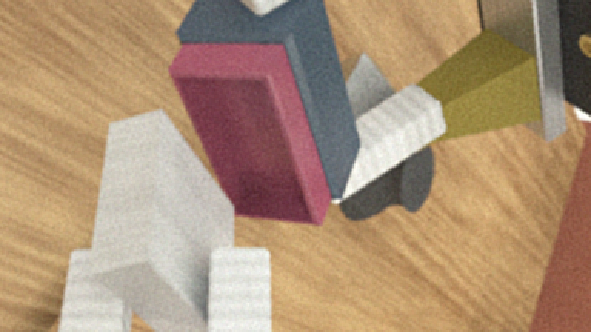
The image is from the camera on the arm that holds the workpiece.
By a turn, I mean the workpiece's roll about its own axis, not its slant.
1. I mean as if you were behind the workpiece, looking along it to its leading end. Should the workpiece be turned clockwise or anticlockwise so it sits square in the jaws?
clockwise
